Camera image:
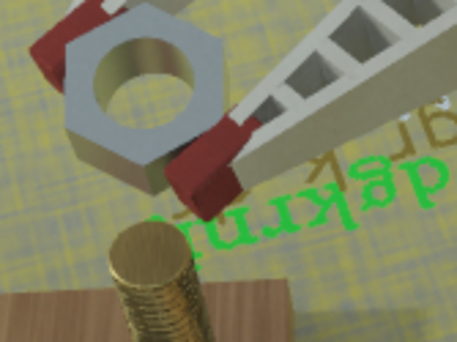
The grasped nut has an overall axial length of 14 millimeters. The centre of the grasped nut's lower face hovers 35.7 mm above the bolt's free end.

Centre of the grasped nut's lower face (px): [154, 117]
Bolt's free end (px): [148, 252]
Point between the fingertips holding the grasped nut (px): [115, 135]
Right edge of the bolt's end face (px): [186, 242]
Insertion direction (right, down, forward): [0.02, 0.56, 0.83]
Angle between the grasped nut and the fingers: 88 degrees
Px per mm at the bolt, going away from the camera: 4.4
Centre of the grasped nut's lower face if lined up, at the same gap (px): [114, 135]
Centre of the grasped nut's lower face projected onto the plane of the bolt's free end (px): [184, 234]
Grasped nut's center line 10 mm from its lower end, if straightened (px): [144, 79]
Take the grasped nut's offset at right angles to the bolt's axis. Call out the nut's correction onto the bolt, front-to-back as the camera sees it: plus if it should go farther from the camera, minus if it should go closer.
-1.8 mm
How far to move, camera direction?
1.8 mm toward the camera.
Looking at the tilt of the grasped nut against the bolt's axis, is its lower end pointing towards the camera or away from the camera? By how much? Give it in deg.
Away, 14 degrees
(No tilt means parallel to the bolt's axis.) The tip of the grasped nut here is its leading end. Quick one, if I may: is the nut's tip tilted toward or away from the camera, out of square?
Away
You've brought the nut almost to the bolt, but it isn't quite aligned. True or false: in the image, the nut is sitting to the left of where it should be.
False
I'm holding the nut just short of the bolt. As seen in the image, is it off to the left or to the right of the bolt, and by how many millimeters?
To the right, 7.3 mm
